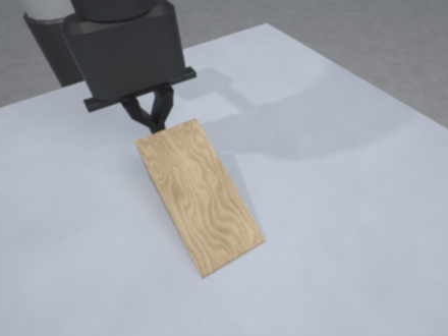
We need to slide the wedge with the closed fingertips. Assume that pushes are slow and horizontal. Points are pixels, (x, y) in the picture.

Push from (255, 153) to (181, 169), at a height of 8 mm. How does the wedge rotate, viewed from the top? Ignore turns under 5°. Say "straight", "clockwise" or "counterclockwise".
counterclockwise
